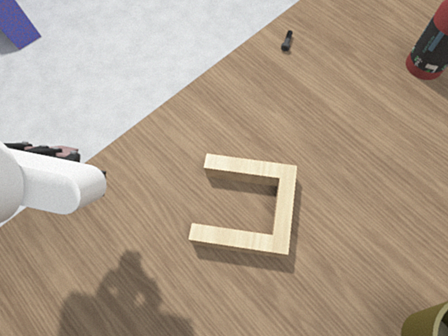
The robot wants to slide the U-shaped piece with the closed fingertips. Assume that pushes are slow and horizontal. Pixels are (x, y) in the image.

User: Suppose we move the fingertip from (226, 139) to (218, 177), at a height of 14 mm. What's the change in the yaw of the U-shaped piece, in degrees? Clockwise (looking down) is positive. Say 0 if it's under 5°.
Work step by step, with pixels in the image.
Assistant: In the image, it goes mostly down.
The center of mass is at (254, 206).
The push's line passes left of the center of mass.
Pushing down, left of the center of mass, turns it counterclockwise.
Answer: -20
